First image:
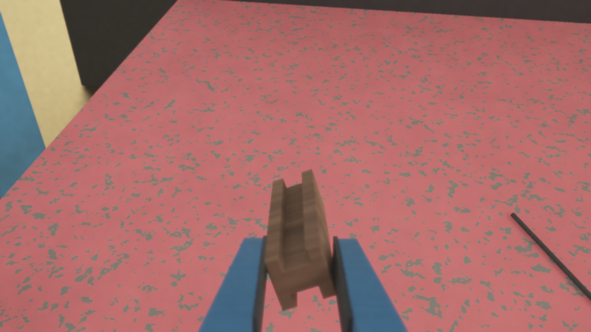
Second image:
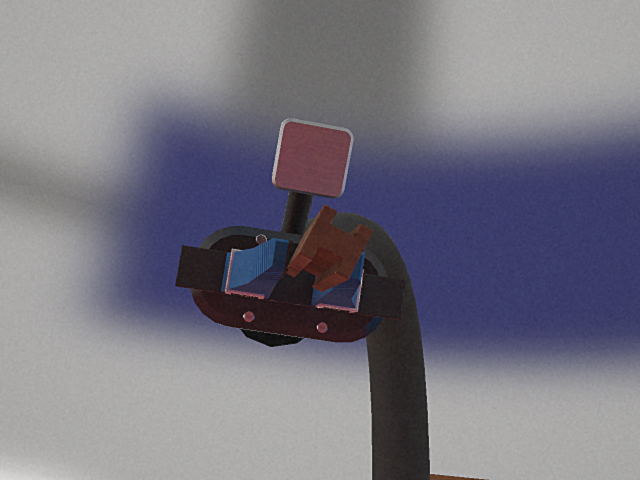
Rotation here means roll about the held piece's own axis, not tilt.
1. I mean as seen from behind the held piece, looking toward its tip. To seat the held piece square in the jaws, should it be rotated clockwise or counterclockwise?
Clockwise
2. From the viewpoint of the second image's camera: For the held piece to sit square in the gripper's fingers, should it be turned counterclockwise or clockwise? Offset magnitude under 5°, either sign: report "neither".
Counterclockwise
